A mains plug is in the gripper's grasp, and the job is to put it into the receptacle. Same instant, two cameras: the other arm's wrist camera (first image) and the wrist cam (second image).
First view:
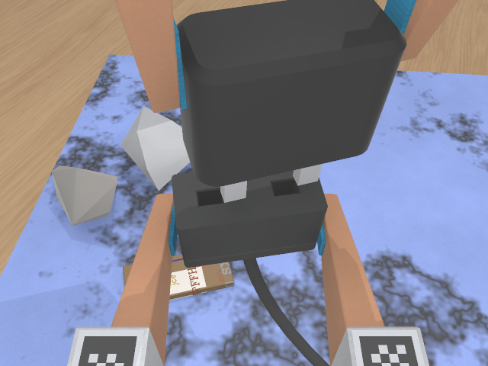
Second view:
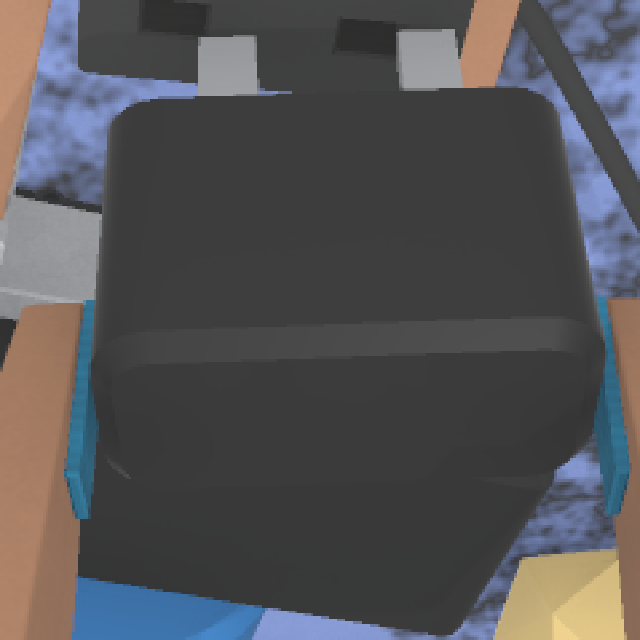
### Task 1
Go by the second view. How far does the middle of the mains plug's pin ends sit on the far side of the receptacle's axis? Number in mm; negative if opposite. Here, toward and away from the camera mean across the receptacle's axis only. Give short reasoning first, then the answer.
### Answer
The second view: tip at (326, 45), receptacle at (272, 29)
The first view: tip at (269, 187), receptacle at (248, 191)
Let g be the gap along the axis, d the offset away from the second view's camera, and s the offset to the right in the second view
s ≈ 6.1 mm
In the second view it looks 1.4 mm out along the axis: 0.67 g + 0.74 d - 0.02 s = 1.4
In the first view it looks 1.5 mm out along the axis: 0.55 g - 0.8 d + 0.26 s = 1.5
Solving: g = 1.2 mm, d = 0.9 mm
So: +0.9
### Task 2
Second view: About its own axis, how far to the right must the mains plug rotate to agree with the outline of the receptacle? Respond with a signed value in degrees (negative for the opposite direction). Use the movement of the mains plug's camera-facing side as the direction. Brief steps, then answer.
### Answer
Across its tip, its midline runs from (200, 49) to (453, 40)
Matched to the receptacle, that would run from (200, 35) to (451, 54)
So it's rolled about 8° to the left
So: +8
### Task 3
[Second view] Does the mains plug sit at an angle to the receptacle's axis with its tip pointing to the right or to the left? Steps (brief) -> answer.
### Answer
Tip at (326, 45)
50 mm back along its center line: (348, 396)
If it were straight, that would be at (326, 413)
The difference has a component of 21.1 px to the right
At about 10.9 px/mm, that's 21.1 / 10.9 = 1.9 mm
Its rear end leans asin(1.9 / 50) = 2° that way, so its tip points to the left
So: Left
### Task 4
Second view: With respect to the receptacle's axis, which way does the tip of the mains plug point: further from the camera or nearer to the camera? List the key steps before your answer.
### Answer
If it were straight, the mains plug would be seen about 42° from end-on
It's seen about 39° from end-on
Its rear end leans 42 - 39 = 3° nearer to the camera, so its tip points further from the camera
So: Further
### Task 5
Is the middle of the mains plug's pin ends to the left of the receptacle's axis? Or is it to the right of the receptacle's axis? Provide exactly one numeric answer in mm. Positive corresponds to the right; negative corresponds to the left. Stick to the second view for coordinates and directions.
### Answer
+6.1
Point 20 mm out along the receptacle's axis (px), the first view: (250, 148)
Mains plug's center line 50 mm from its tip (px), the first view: (289, 39)
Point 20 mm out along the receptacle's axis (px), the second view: (268, 159)
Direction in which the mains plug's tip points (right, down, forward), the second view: [-0.04, -0.73, 0.68]
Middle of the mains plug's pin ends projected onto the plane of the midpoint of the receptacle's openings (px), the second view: (327, 37)
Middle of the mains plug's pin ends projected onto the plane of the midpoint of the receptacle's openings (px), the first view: (269, 189)
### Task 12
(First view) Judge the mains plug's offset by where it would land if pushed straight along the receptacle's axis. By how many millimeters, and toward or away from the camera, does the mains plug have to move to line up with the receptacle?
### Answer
1.2 mm toward the camera.
